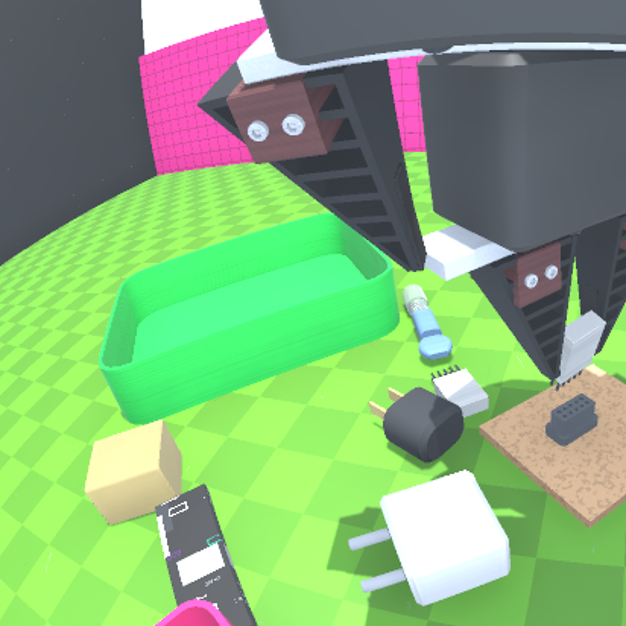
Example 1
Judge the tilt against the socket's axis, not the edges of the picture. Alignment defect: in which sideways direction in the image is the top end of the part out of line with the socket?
Right
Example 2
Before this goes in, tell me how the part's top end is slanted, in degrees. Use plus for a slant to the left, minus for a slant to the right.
-10°
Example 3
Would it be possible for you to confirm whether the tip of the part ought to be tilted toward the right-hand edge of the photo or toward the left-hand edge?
It ought to be tilted toward the right-hand edge.
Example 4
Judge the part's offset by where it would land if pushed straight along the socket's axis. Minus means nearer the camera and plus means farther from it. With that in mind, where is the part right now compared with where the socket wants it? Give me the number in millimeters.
+2.3 mm
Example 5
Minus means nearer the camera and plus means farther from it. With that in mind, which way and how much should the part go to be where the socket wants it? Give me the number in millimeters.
-2.3 mm
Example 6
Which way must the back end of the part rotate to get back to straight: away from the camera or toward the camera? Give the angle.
Away from the camera, 15°
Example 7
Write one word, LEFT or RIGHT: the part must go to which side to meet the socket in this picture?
RIGHT
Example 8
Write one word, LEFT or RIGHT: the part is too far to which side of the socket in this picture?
LEFT
